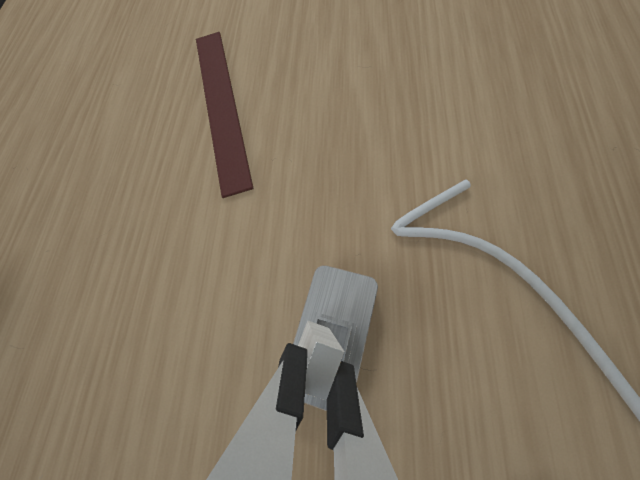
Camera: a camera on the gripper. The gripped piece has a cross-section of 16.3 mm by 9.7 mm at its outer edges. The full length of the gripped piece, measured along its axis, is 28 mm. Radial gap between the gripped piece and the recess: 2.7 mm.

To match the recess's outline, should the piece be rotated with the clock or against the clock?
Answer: against
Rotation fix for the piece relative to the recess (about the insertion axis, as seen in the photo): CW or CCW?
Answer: CCW
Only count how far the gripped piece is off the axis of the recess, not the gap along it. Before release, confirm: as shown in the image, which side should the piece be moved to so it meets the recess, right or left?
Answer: Right
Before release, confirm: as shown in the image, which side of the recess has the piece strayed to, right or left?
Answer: Left
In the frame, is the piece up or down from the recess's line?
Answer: It's up from the line in the frame.
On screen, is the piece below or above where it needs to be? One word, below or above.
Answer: above
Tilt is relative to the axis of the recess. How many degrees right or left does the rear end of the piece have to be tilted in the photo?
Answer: 15° left.
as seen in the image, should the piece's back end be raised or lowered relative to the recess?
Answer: it should be raised.
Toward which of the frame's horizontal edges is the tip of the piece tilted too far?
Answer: Toward the top edge
